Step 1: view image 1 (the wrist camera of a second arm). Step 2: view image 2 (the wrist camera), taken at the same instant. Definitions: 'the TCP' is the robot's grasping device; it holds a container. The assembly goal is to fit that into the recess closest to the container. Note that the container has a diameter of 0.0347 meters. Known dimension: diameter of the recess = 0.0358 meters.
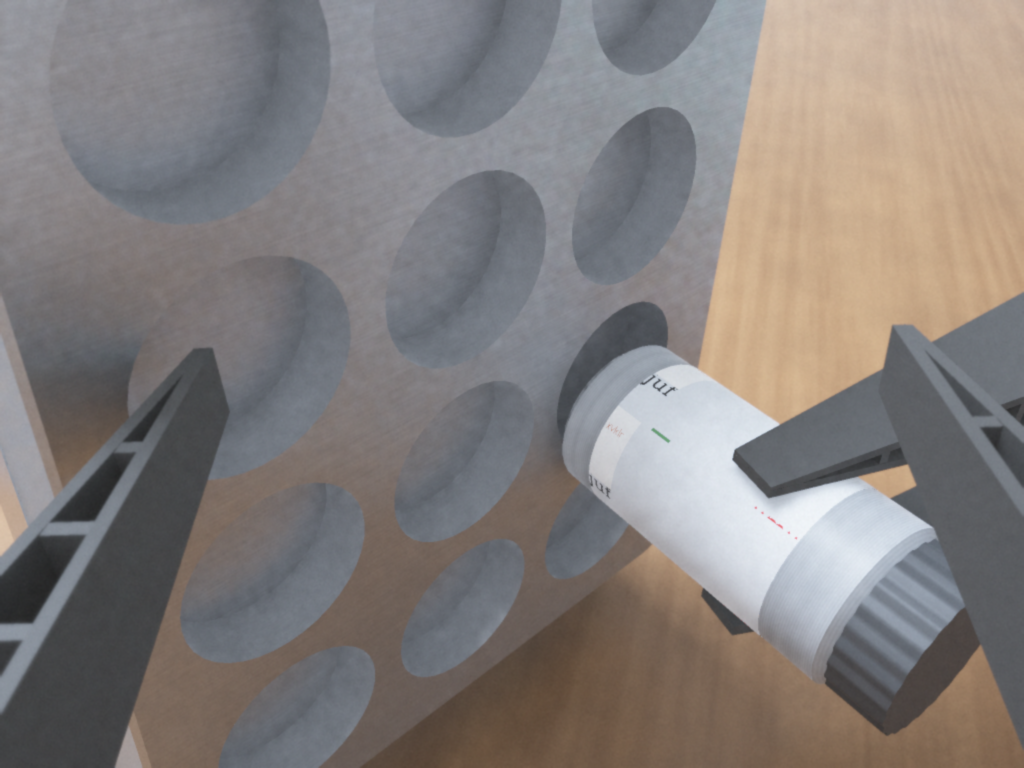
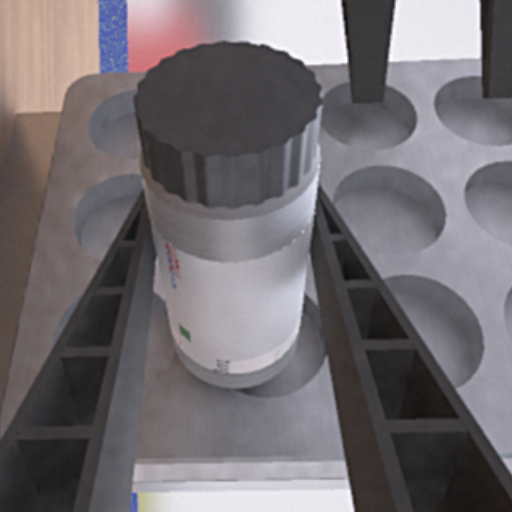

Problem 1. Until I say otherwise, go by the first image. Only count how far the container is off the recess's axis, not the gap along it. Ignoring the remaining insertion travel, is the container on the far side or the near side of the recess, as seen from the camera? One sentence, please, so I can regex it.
It is on the far side.
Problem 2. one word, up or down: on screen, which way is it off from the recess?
down
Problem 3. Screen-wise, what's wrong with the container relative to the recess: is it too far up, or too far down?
It's too far down on the screen.
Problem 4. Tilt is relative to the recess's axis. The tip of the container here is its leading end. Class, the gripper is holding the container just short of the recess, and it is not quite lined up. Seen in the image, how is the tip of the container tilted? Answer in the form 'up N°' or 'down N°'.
up 4°
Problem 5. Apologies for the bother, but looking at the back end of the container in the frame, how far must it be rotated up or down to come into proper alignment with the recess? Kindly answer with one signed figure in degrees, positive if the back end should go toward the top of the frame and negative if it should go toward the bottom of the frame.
+4°
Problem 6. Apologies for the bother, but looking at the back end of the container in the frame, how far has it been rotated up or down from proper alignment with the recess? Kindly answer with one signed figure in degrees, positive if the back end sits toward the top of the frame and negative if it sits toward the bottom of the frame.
-4°
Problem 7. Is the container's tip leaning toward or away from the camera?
It's leaning away from the camera.
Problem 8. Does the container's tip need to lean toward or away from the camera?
It needs to lean toward the camera.
